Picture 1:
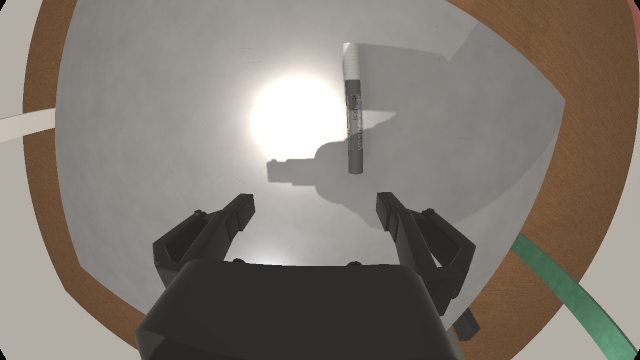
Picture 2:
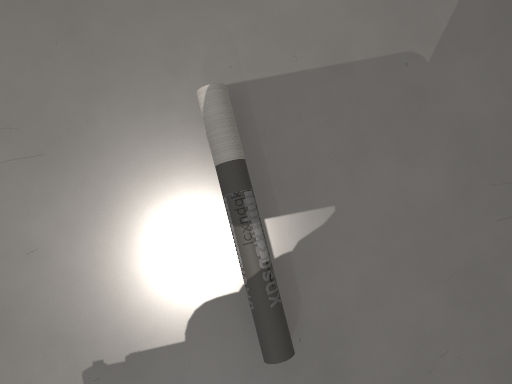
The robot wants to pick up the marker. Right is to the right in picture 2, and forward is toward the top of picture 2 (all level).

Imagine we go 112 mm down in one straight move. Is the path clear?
No.
